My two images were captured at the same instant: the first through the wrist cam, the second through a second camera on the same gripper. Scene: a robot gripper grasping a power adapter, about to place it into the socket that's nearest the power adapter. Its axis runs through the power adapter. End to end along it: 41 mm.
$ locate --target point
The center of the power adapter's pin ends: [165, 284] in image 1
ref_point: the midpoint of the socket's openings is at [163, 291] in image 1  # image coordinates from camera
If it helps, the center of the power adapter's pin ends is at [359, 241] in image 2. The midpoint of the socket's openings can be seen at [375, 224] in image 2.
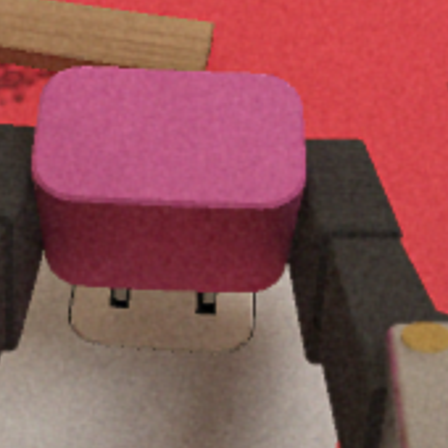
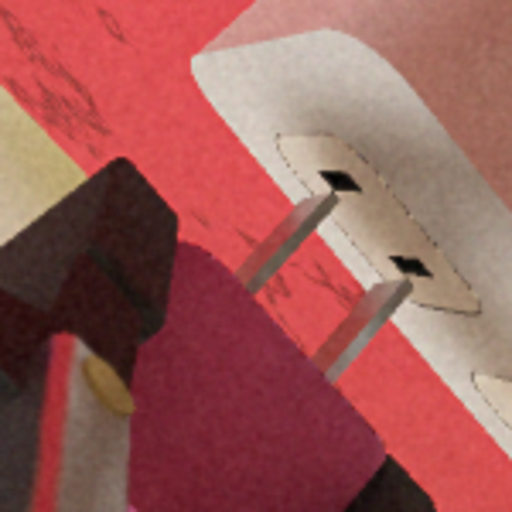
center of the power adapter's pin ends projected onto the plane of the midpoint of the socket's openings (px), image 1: [164, 295]
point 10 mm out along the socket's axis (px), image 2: [312, 287]

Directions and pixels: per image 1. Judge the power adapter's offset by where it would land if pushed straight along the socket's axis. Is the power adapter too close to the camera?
Yes.

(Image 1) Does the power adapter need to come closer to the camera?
No.

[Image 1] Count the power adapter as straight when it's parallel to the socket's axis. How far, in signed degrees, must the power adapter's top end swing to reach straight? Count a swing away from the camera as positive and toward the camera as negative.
+11°

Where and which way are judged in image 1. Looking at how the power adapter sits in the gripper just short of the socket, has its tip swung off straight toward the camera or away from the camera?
Its tip has swung 11° away from the camera.
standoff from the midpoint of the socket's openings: 0.003 m
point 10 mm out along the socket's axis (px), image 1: [165, 250]
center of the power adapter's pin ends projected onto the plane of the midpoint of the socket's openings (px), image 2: [377, 223]
